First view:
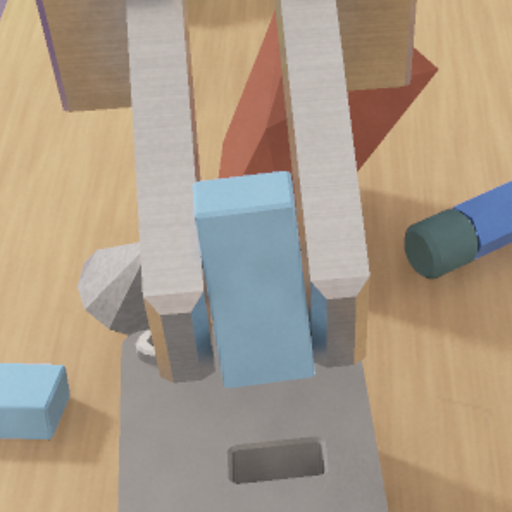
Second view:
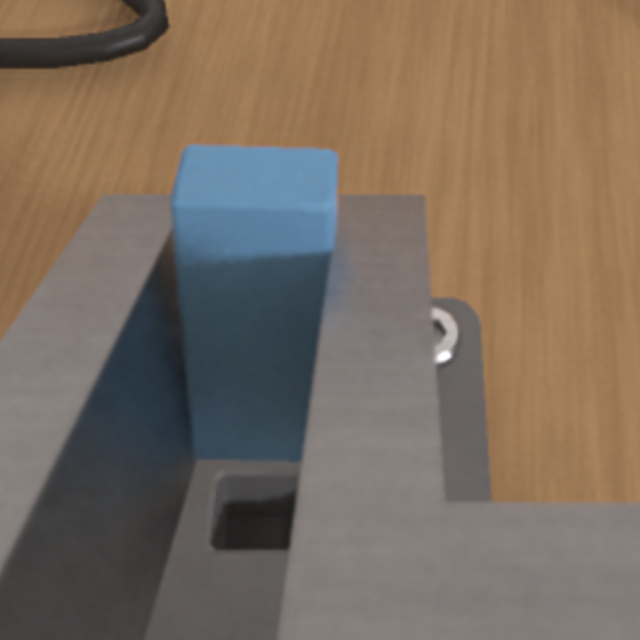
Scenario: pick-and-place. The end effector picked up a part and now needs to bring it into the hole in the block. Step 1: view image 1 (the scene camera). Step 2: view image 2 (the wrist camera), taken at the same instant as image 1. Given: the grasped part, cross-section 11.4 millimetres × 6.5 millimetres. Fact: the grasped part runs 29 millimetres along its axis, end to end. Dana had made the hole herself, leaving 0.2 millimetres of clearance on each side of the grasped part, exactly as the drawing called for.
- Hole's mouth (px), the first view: [277, 459]
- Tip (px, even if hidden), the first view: [268, 366]
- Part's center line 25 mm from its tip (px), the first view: [246, 216]
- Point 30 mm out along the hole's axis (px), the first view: [261, 266]
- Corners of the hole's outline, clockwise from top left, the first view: [230, 447], [321, 438], [325, 472], [232, 482]
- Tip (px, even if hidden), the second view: [264, 430]
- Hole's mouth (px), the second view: [275, 509]
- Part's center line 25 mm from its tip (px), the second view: [257, 212]
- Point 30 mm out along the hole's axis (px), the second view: [246, 336]
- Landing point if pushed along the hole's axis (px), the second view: [277, 508]
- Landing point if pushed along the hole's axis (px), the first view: [276, 460]
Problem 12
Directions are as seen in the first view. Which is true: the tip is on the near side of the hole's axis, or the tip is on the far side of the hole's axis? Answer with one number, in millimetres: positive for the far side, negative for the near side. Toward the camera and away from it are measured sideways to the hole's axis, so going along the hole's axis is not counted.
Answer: 0
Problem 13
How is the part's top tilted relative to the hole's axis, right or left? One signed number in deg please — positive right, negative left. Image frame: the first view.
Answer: -2
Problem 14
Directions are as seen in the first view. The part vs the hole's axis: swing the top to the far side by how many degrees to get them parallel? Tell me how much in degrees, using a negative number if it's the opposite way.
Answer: 9
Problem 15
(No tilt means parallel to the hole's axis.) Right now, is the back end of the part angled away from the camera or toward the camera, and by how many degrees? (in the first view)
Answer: Toward the camera, 9 degrees
